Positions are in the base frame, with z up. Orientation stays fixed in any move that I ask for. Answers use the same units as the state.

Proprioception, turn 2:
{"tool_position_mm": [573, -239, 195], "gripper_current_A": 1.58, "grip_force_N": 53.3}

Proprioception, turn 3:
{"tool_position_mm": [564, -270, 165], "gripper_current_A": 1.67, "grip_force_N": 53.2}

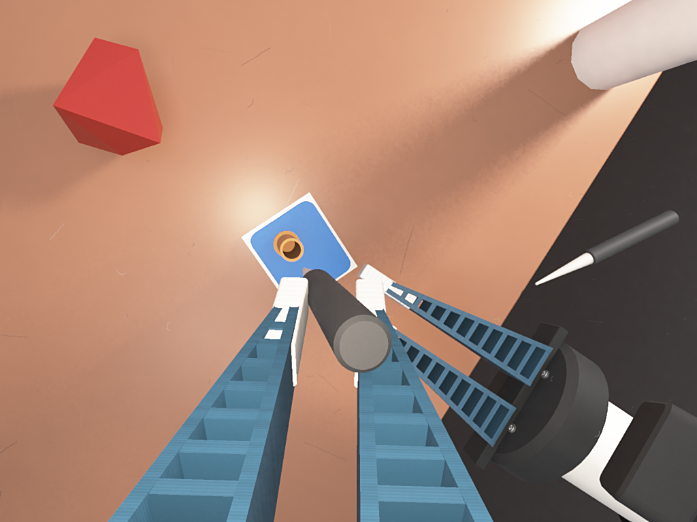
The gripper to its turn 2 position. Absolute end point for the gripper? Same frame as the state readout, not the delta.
[573, -239, 195]
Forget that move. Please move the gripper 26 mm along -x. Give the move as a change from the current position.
[-26, 0, 0]
